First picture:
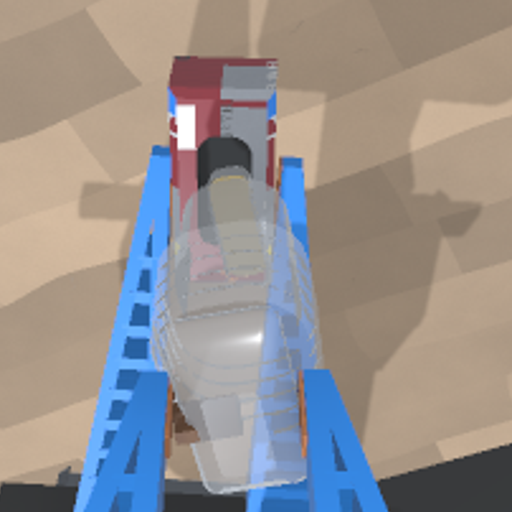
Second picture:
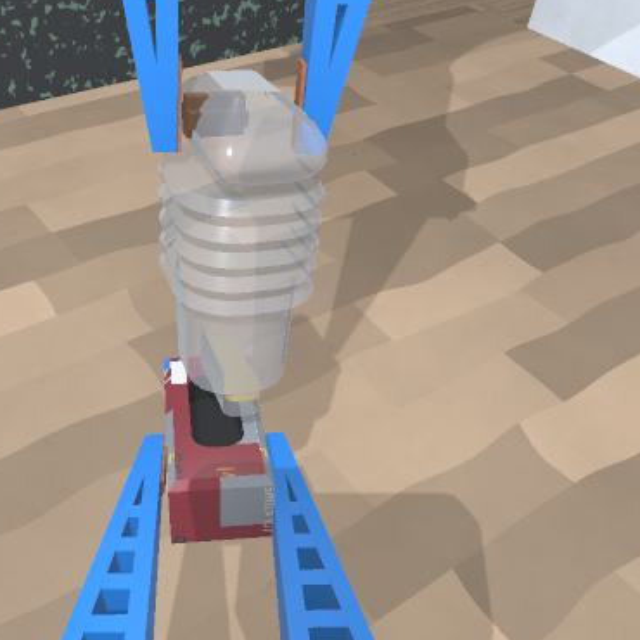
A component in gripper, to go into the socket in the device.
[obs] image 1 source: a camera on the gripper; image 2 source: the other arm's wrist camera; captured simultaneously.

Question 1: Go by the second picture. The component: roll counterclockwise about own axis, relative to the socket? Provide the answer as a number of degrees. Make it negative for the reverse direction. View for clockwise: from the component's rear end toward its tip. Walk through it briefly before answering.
Across its tip, its midline runs from (212, 387) to (245, 382)
Matched to the socket, that would run from (211, 385) to (246, 384)
So it's rolled about 12° counterclockwise
Final answer: 12
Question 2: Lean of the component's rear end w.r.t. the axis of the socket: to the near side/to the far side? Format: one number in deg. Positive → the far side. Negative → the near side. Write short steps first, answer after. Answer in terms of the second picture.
If it were straight, the component would be seen about 53° from end-on
It's seen about 53° from end-on
Its rear end leans 53 - 53 = 0°
Final answer: 0
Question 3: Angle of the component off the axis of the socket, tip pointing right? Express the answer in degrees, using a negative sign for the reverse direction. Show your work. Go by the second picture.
Tip at (229, 385)
50 mm back along its center line: (240, 151)
If it were straight, that would be at (229, 149)
The difference has a component of 11.3 px right
At about 5.87 px/mm, that's 11.3 / 5.87 = 1.9 mm
Its rear end leans asin(1.9 / 50) = 2° that way, so its tip points left
Final answer: -2
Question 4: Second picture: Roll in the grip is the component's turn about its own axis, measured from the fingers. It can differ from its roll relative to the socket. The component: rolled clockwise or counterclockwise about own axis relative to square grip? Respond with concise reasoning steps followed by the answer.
Across its tip, its midline runs from (212, 387) to (245, 382)
Square in the fingers, that would run from (211, 385) to (246, 384)
So it's rolled about 12° counterclockwise
Final answer: Counterclockwise
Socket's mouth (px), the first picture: (224, 193)
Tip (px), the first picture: (238, 213)
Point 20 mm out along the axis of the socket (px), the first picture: (219, 248)
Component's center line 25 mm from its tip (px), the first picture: (239, 290)
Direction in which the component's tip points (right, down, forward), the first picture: [-0.05, -0.59, 0.81]
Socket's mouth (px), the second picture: (214, 408)
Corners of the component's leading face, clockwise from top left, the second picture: (199, 359), (231, 355), (261, 413), (226, 419)
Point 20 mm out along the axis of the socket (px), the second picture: (213, 329)
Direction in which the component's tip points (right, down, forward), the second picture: [-0.05, 0.81, 0.58]
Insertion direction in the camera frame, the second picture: [-0.01, 0.82, 0.57]
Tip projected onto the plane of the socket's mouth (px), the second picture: (228, 409)
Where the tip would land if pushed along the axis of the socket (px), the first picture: (240, 196)
